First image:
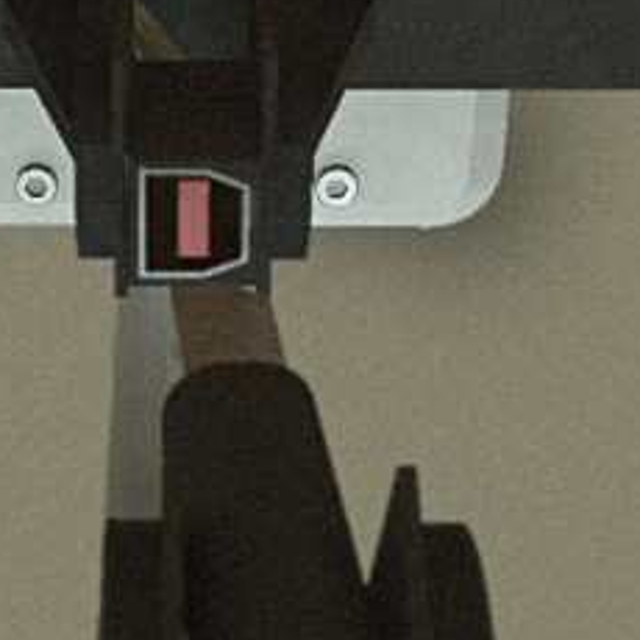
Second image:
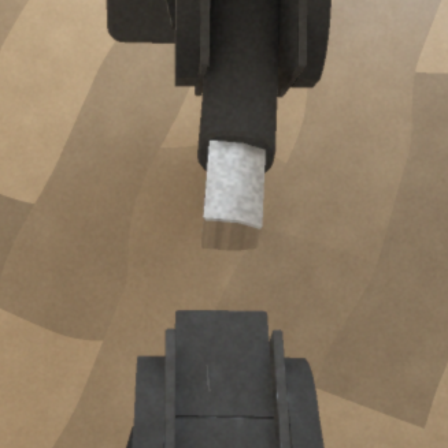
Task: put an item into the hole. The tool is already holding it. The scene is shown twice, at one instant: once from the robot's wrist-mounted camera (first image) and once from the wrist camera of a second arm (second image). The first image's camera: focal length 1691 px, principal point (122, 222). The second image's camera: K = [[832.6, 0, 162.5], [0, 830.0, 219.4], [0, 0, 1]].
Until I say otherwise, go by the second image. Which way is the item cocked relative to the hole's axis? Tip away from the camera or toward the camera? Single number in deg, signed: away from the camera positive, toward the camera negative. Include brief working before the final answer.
Tip at (230, 236)
30 mm back along its center line: (241, 54)
If it were straight, that would be at (223, 65)
The difference has a component of 10.9 px toward the camera
At about 4.93 px/mm, that's 10.9 / 4.93 = 2.2 mm
Its back end leans asin(2.2 / 30) = 4° that way, so its tip points away from the camera
Answer: +4

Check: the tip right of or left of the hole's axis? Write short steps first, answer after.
Tip at (230, 236), hole at (218, 330)
Gap along the axis ≈ 11.5 mm
Pushed straight in, it lands at (234, 318)
Its miss has a component of 16.4 px right
Scale that way ≈ 8.34 px/mm
Offset = 16.4 / 8.34 = 2.0 mm
Answer: Right

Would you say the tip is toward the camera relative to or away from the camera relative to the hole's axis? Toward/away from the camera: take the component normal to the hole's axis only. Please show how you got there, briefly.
The second image: tip at (230, 236), hole at (218, 330)
The first image: tip at (218, 329), hole at (193, 223)
Let g be the gap along the axis, d the offset away from the second image's camera, and s the offset to the right in the second image
s ≈ 2.0 mm
In the second image it looks 11.7 mm out along the axis: 0.9 g - 0.44 d = 11.7
In the first image it looks 7.8 mm out along the axis: 0.4 g - 0.91 d + 0.11 s = 7.8
Solving: g = 11.4 mm, d = -3.3 mm
Answer: Toward

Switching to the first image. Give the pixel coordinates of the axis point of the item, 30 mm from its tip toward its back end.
(273, 605)

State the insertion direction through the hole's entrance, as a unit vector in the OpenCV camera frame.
[0.03, -0.40, 0.91]

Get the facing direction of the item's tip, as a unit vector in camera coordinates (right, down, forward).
[-0.06, -0.47, 0.88]

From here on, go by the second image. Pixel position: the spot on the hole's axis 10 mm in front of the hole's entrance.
(216, 260)

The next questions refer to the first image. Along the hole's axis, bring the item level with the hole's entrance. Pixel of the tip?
(214, 262)
